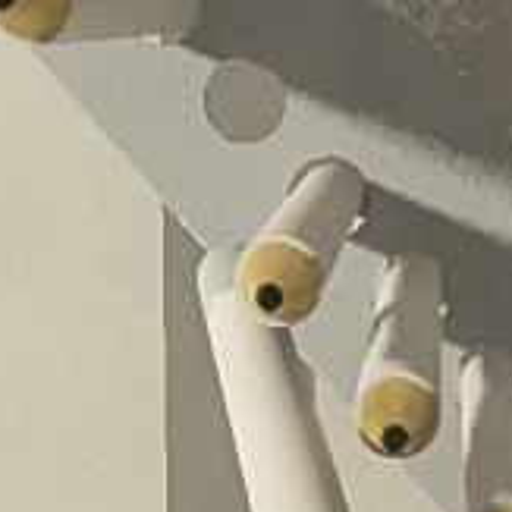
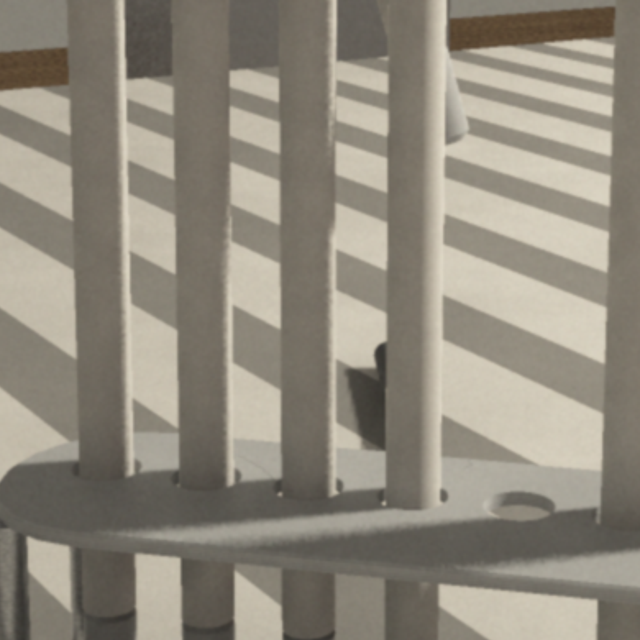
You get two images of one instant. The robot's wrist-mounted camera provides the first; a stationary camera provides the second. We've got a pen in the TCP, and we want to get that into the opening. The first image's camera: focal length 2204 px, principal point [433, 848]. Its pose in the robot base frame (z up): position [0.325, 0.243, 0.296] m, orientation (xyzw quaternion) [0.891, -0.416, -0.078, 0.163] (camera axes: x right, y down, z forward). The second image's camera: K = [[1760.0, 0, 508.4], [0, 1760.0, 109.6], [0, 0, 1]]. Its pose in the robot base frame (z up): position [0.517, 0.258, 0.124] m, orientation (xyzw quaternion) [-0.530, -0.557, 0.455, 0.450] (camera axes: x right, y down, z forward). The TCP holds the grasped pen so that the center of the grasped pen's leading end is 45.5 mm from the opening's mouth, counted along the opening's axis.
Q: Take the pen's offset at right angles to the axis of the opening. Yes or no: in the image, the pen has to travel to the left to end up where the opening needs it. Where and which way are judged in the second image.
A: No
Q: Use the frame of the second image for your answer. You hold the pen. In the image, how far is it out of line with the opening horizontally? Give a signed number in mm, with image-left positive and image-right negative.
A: +10.5 mm
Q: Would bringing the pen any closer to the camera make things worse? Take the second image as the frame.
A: No
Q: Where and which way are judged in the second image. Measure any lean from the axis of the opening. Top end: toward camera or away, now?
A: away
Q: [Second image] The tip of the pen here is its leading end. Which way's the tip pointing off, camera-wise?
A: Toward the camera.
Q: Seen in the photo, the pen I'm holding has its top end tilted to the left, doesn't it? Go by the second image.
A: Yes
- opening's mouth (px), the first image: [245, 101]
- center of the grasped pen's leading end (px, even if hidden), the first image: [233, 275]
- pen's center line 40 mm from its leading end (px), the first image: [280, 441]
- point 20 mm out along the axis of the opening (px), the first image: [228, 108]
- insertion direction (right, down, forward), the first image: [0.00, -0.36, 0.93]
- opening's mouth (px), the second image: [519, 505]
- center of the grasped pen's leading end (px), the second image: [444, 143]
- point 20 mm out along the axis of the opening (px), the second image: [522, 357]
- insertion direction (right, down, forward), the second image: [-0.02, 0.98, 0.18]
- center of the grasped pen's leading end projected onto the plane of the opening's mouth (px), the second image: [440, 475]
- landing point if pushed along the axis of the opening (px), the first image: [268, 231]
